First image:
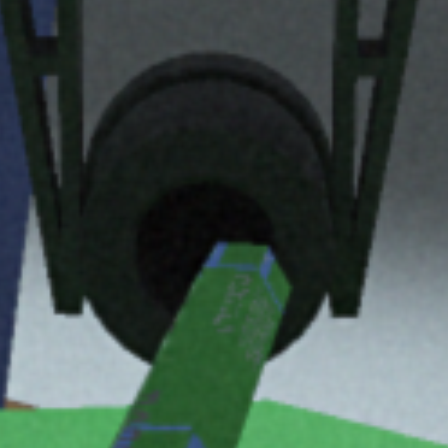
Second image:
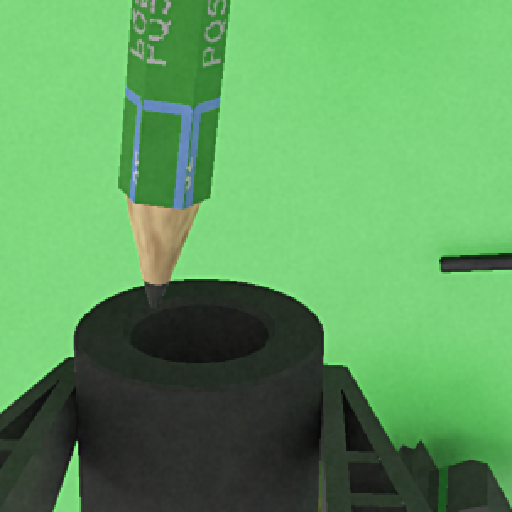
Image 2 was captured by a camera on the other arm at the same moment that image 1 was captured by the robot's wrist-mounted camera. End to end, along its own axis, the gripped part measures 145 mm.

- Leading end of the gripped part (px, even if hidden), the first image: [253, 258]
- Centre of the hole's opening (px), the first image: [205, 253]
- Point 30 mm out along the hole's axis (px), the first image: [202, 324]
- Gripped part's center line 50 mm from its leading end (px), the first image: [198, 387]
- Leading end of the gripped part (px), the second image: [154, 306]
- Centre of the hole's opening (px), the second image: [199, 327]
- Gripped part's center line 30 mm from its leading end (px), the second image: [179, 22]
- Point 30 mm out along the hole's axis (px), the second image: [199, 44]
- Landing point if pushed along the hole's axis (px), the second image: [154, 325]
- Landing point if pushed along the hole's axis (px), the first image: [253, 253]
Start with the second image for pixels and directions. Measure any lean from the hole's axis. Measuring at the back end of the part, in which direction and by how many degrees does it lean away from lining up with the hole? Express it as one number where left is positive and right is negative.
-5°
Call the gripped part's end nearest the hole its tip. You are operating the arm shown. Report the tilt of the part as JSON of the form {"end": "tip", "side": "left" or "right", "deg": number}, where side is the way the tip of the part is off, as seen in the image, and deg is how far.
{"end": "tip", "side": "left", "deg": 5}
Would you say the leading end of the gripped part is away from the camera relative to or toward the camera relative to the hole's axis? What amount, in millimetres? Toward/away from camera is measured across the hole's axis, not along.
Away, 0.6 mm
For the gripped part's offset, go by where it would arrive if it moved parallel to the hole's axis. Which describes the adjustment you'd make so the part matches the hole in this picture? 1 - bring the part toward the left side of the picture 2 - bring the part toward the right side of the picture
2
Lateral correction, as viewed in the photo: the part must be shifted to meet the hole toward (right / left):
Right
